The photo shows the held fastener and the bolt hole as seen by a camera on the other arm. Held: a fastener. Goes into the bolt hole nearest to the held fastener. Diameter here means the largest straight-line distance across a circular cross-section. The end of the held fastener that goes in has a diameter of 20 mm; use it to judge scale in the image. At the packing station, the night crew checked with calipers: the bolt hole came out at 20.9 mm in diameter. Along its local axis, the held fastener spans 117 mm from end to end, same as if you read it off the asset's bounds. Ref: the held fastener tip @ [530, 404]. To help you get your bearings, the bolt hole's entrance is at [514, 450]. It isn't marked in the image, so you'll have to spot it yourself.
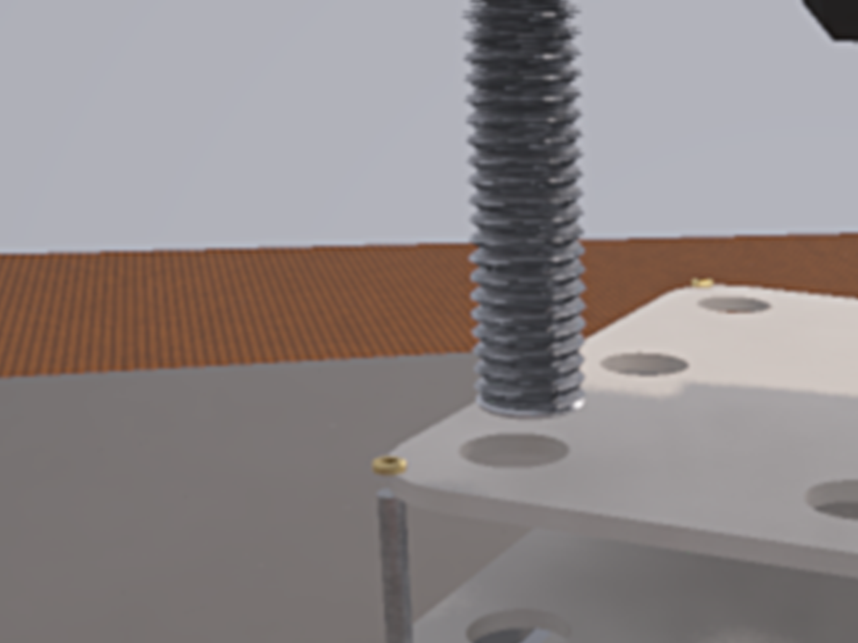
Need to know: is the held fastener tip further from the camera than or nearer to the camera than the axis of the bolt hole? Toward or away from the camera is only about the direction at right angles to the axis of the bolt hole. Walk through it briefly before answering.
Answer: Tip at [530, 404], bolt hole at [514, 450]
Gap along the axis ≈ 12.1 mm
Pushed straight in, it lands at [532, 466]
Its miss has a component of 16.9 px nearer to the camera
Scale that way ≈ 1.75 px/mm
Offset = 16.9 / 1.75 = 9.7 mm
So: Nearer
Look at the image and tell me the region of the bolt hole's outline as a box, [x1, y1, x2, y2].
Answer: [458, 433, 569, 468]
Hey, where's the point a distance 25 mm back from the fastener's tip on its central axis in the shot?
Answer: [527, 267]
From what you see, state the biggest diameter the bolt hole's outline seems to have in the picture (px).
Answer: 111 px
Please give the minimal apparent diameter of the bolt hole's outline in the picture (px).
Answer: 35 px
